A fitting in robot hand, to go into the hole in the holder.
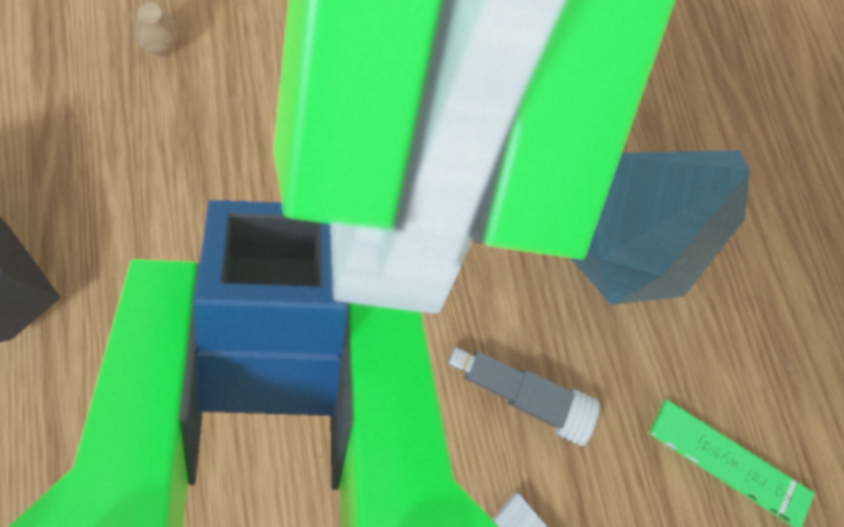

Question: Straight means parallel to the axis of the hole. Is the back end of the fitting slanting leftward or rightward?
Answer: It slants rightward.

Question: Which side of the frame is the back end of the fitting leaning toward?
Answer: Right

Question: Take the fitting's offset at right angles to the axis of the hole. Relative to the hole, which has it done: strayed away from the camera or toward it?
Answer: toward

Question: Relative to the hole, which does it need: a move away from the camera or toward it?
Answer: away

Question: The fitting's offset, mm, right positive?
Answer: 12.9 mm
